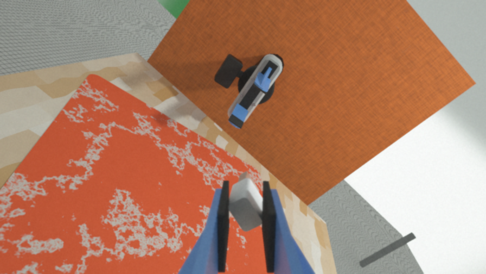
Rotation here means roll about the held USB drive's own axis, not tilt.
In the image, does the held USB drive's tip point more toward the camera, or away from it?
away
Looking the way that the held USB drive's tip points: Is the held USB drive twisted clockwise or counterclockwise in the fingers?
counterclockwise
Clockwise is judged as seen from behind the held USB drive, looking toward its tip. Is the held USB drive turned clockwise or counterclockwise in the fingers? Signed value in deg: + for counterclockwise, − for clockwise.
32
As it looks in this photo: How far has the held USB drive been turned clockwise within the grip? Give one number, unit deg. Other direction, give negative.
-32
